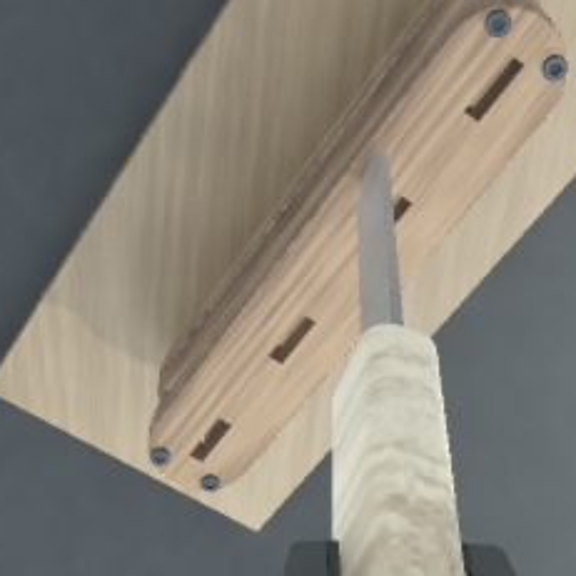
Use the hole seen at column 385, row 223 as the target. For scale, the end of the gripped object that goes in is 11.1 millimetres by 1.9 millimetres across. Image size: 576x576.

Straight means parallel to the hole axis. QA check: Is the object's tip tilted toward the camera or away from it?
The tip is tilted 2° toward the camera.
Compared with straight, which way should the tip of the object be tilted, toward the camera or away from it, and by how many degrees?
Away from the camera, 2°
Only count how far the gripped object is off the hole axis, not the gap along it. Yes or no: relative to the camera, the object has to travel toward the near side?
No
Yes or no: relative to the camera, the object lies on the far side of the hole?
No
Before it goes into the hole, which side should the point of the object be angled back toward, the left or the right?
It should be angled back toward the left.
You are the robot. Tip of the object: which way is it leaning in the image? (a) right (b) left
a
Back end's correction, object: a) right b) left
a
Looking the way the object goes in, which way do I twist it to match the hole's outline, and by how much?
Clockwise, 15°
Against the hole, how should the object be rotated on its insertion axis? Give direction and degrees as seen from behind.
Clockwise 15°
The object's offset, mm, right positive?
-0.9 mm
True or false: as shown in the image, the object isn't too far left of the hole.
False
